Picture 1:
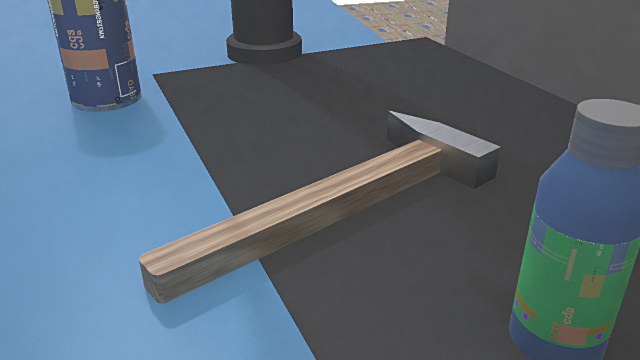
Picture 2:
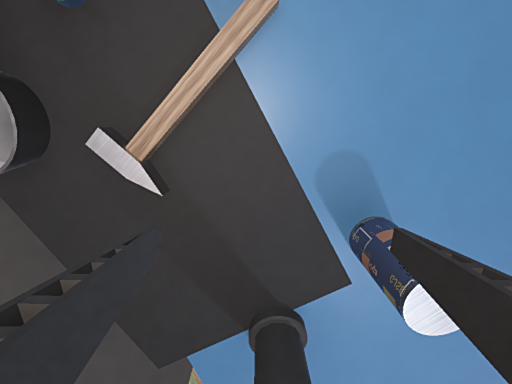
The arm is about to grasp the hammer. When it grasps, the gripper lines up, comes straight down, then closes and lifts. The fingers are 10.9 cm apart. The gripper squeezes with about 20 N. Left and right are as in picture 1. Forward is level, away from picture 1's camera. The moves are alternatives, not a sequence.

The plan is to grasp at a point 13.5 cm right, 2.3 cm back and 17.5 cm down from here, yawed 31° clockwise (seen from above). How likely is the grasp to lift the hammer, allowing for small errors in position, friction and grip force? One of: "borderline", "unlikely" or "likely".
unlikely

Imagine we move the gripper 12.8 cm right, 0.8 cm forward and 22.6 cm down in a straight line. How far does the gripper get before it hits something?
About 18.5 cm

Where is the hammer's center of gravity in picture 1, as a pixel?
(428, 155)

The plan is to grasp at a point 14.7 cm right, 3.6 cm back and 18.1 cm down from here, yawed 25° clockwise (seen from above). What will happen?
It's held firmly, and lifts cleanly.

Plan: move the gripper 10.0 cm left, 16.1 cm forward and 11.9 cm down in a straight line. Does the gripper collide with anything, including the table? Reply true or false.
true

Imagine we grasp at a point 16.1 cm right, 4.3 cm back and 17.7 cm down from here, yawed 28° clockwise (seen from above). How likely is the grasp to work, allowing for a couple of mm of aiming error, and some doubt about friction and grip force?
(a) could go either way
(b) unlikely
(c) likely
c

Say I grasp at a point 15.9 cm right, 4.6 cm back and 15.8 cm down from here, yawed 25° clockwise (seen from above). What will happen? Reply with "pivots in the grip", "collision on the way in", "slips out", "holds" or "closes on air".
closes on air

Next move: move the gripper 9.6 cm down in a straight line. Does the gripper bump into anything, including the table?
No.

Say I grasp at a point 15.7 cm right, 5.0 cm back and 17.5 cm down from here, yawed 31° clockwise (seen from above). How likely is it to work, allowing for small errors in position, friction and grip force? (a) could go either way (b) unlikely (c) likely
c

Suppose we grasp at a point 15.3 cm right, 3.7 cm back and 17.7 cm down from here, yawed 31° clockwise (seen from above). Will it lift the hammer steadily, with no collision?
Yes.

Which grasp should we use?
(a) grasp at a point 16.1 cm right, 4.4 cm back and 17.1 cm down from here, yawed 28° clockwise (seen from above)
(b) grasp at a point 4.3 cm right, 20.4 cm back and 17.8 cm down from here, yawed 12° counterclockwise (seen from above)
(a)

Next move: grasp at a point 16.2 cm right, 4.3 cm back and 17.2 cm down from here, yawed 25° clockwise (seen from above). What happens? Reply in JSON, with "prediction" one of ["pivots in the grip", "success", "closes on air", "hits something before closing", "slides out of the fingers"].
{"prediction": "success"}
